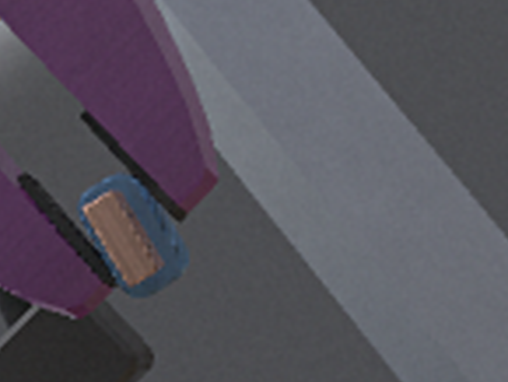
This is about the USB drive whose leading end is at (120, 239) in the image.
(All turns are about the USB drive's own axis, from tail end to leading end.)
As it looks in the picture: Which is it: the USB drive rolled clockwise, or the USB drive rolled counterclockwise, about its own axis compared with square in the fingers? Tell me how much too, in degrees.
Clockwise, 13°

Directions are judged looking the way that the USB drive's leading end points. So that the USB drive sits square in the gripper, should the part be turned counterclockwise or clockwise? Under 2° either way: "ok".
Clockwise
